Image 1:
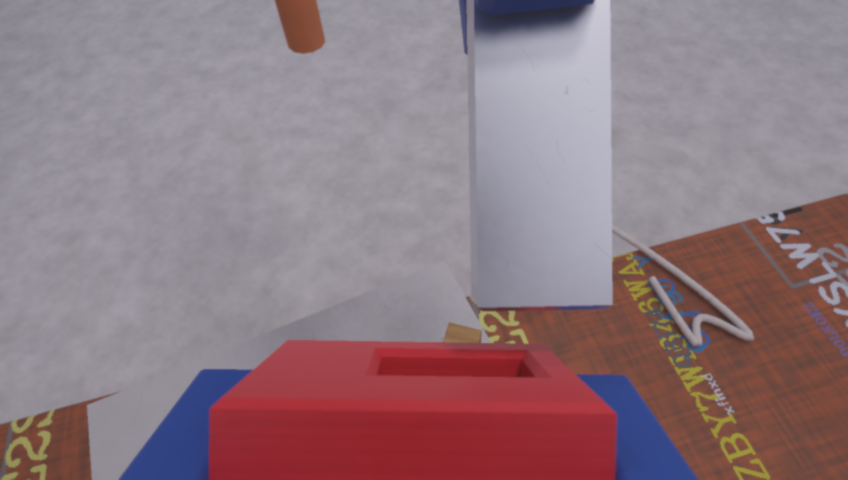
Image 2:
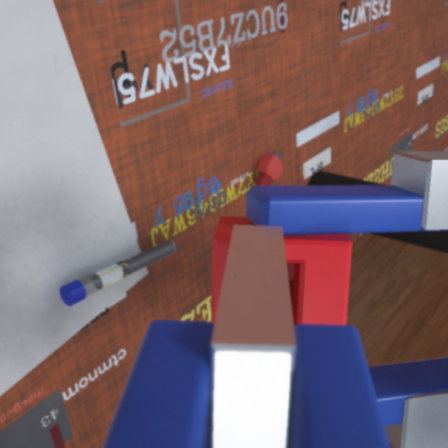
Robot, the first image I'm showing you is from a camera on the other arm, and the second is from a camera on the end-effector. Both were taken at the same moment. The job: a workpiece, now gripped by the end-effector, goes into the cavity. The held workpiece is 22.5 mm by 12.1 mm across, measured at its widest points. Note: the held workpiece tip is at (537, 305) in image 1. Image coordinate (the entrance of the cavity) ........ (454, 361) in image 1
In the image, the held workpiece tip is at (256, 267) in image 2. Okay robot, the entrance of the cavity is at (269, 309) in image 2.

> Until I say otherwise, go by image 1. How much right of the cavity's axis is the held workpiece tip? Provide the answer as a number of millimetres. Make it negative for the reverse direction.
14.1
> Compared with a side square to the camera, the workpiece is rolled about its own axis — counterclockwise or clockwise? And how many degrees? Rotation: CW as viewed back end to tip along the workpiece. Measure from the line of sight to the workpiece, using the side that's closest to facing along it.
counterclockwise, 13 degrees
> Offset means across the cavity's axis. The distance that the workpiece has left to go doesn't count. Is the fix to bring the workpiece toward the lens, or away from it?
Toward the lens, 6.4 mm.
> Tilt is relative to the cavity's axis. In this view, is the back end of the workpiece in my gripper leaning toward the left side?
Yes
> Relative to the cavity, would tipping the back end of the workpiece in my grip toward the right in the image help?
Yes
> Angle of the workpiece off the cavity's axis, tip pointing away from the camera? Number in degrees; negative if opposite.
0
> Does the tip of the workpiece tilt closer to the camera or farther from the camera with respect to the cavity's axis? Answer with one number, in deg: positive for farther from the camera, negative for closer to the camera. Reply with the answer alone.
0
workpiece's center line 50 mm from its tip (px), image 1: (534, 22)
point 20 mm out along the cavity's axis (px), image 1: (457, 244)
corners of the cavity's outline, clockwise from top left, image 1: (381, 349), (521, 351), (541, 375), (374, 372)
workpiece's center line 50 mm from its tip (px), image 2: (252, 368)
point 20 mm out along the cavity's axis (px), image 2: (270, 340)
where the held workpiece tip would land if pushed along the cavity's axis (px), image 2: (256, 256)
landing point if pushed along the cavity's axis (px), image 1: (536, 356)
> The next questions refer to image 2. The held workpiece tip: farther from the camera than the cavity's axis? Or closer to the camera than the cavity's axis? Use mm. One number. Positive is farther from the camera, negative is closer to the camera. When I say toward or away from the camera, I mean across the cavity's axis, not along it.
-15.0
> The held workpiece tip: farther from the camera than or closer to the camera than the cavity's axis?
closer
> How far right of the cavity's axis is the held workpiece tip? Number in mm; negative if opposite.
-3.6
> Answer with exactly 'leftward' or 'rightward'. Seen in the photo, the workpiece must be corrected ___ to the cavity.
rightward
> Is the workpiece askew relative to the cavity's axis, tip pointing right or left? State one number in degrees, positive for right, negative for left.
0
